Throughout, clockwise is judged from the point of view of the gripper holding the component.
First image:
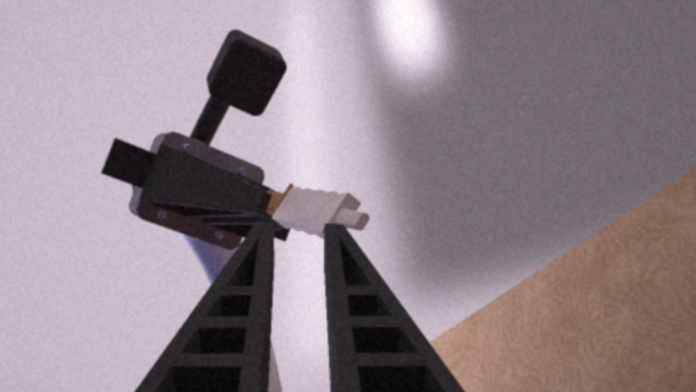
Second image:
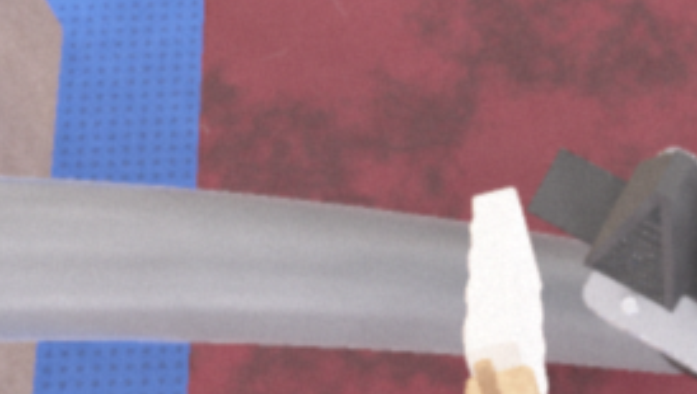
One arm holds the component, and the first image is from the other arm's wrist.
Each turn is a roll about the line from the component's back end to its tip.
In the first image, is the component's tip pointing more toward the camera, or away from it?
toward
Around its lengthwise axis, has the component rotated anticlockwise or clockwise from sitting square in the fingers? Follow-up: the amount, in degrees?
14 degrees anticlockwise
